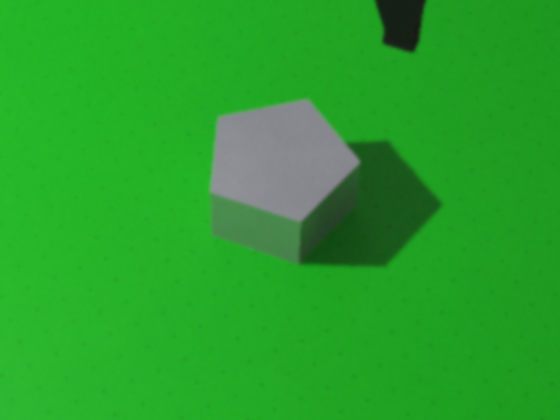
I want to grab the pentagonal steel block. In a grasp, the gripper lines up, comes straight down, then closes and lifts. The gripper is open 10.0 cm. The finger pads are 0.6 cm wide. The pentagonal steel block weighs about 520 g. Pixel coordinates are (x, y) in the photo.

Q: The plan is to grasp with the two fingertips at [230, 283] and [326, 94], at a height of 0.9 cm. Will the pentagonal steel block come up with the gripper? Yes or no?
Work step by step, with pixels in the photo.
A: Way in: clear.
The fingers overlap it by 2.0 cm from their tips.
Width at the pads: 5.5 cm
Once gripped, the pads press on it head-on.
Weight: about 520 g
Center of mass: [278, 179], 0.4 cm horizontally from the middle of where it's gripped
The pads can hold that.
Answer: Yes
